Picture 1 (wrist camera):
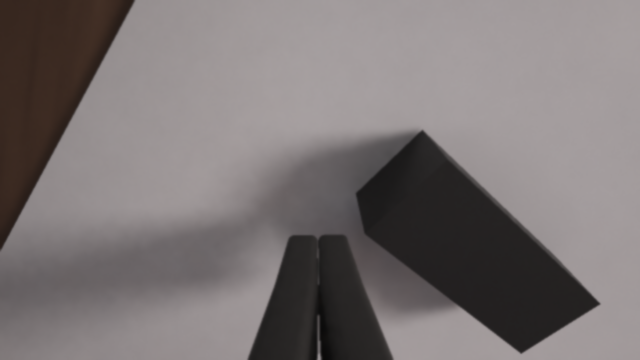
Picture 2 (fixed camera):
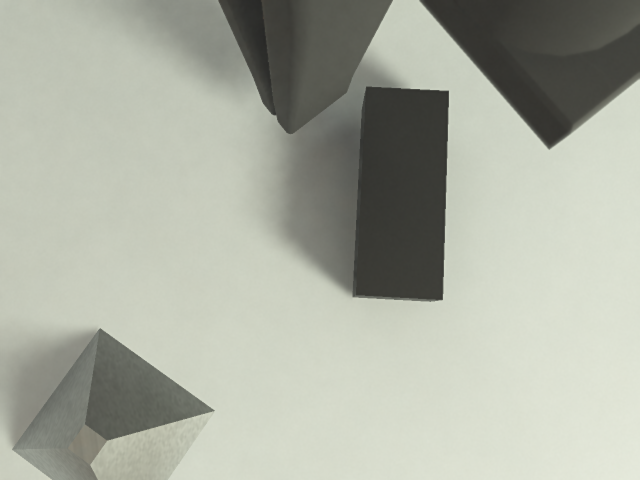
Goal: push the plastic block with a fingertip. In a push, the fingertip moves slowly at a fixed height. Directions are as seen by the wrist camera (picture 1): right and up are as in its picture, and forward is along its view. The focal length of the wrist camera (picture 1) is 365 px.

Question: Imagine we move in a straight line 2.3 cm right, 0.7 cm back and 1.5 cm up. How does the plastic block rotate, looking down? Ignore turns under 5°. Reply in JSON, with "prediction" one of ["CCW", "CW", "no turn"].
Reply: {"prediction": "CW"}
